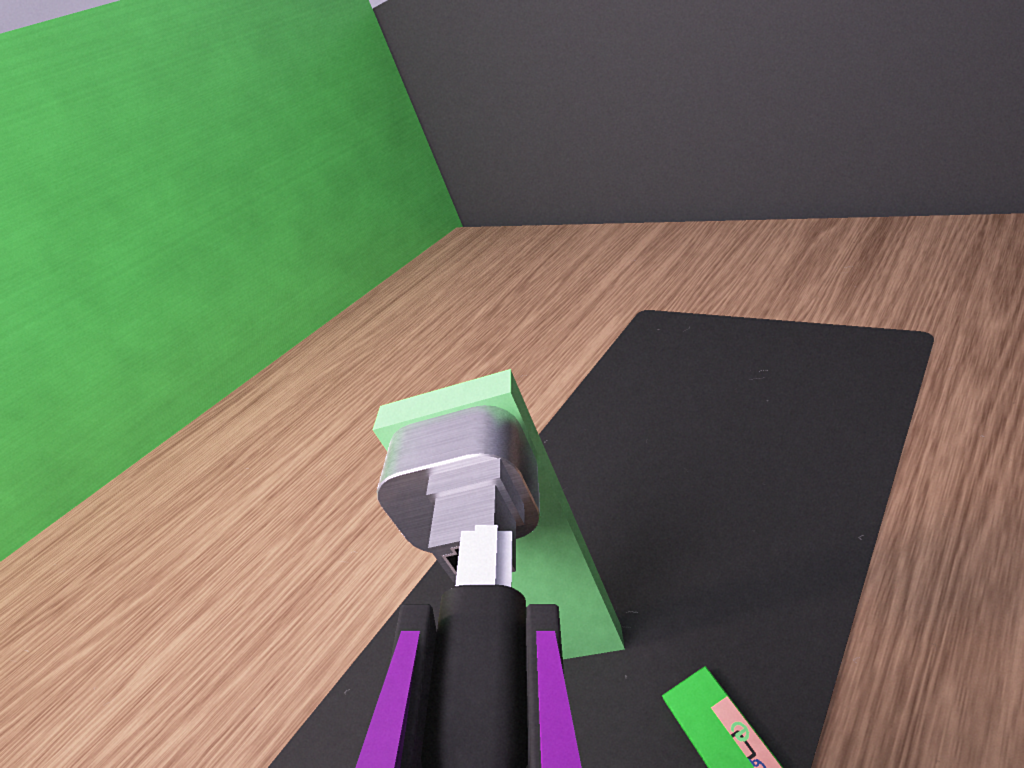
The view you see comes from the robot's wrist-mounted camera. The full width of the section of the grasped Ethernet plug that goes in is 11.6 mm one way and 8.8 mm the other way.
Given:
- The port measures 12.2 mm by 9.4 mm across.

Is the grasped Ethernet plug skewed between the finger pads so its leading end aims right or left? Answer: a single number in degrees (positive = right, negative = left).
1
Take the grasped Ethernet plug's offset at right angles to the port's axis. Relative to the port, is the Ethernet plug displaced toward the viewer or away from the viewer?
Toward the viewer
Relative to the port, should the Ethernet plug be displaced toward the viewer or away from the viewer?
Away from the viewer
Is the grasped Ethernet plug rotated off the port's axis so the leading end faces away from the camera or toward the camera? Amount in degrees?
1° toward
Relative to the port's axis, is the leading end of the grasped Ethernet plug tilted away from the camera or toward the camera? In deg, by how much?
1° toward
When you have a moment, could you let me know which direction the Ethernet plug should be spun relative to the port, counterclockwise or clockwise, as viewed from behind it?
Counterclockwise
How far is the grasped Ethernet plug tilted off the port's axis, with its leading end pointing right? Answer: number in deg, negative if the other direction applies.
0
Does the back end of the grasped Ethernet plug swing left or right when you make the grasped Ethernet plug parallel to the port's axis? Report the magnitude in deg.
0°
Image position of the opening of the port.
[473, 560]
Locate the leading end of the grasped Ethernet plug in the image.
[487, 539]
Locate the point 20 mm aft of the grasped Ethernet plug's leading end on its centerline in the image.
[482, 622]
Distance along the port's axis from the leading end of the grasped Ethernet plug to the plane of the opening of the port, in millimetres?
4.0 mm
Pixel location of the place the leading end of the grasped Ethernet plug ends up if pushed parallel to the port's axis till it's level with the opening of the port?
[487, 525]
